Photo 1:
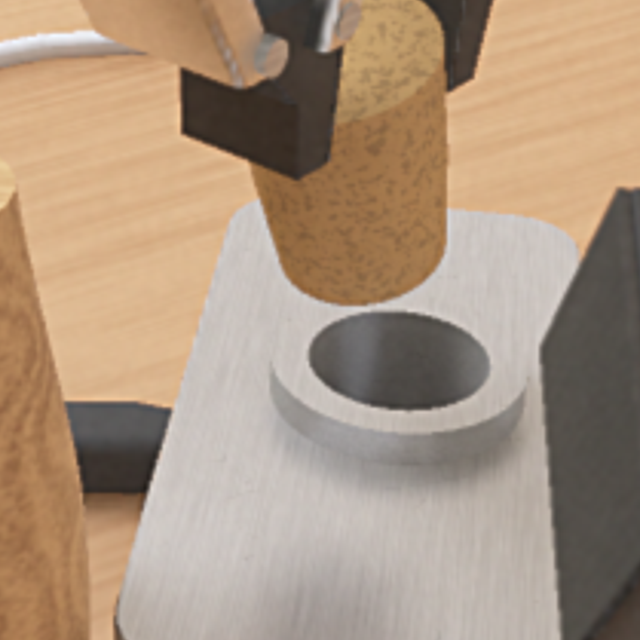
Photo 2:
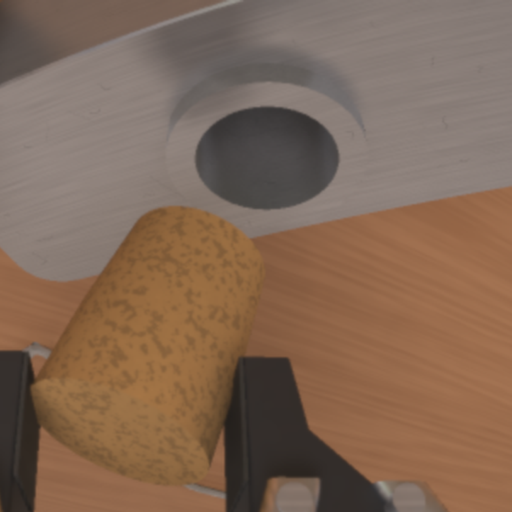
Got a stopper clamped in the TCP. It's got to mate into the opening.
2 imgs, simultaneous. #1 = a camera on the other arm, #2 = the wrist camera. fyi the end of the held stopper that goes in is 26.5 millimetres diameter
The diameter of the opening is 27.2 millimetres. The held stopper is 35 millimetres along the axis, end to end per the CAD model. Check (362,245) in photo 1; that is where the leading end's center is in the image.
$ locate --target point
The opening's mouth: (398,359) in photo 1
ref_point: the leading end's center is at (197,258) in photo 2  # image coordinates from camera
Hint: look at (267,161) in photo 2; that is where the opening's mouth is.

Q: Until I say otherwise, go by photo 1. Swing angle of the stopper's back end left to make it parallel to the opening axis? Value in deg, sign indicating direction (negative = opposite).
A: -9

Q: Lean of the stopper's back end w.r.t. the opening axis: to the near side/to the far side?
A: Near side

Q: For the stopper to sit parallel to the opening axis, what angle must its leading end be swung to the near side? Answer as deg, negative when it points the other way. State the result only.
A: 15

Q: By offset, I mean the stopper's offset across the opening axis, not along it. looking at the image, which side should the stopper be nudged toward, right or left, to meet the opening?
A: right

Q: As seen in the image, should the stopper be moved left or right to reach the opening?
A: Right

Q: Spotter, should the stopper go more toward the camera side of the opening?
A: No

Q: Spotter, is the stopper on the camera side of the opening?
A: Yes

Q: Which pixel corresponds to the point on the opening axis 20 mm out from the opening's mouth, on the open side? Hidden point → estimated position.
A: (409,243)

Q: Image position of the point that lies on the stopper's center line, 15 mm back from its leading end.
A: (350,166)

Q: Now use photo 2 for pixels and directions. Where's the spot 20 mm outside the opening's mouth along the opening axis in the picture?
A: (270,241)

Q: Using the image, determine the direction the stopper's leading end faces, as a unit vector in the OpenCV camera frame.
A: [0.37, -0.82, 0.43]

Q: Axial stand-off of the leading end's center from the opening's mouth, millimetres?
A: 25.3 mm

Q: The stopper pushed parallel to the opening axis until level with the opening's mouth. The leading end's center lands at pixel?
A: (201,153)

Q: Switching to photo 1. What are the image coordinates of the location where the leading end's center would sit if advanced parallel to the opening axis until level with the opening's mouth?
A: (350,395)

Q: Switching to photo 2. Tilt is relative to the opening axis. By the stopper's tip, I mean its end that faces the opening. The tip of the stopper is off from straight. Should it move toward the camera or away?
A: toward

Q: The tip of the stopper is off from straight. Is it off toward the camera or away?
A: away
